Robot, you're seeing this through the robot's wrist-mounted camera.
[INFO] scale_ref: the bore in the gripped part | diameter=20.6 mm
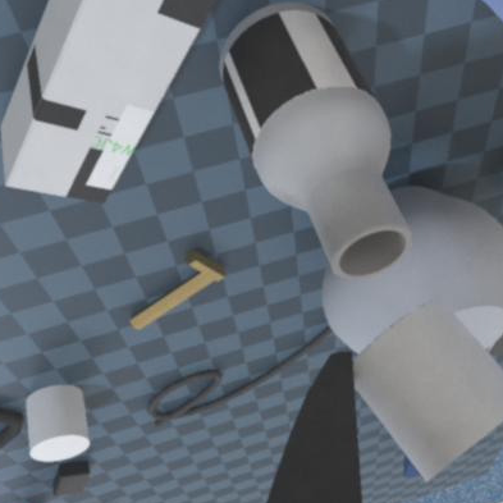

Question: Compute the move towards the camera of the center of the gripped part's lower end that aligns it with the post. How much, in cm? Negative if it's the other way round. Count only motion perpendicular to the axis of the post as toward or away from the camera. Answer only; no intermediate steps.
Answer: -0.7
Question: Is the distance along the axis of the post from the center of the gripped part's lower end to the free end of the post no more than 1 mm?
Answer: No
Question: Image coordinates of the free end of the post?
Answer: (372,254)
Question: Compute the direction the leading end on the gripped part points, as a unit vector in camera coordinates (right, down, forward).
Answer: [-0.58, -0.73, 0.36]
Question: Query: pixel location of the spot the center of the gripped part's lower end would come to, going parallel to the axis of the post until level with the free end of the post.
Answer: (351,244)
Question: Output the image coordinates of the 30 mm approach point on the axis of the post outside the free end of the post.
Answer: (427,369)
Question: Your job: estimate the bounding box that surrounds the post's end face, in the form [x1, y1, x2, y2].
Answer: [332, 225, 413, 280]
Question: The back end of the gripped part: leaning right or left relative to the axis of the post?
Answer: Right
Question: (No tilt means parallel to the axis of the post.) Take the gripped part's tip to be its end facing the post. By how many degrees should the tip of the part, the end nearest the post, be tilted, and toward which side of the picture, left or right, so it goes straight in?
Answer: 14° to the right
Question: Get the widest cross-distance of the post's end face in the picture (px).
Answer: 87
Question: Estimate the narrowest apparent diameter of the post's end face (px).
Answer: 46
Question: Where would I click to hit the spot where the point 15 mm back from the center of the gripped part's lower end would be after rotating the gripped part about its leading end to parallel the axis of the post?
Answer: (425,406)
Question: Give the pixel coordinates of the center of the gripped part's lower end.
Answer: (394,338)
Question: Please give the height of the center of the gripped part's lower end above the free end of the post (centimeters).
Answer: 2.4
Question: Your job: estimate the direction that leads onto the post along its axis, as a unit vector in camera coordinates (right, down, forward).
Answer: [-0.30, -0.77, 0.56]
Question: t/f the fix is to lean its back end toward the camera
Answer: true
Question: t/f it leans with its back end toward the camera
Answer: false
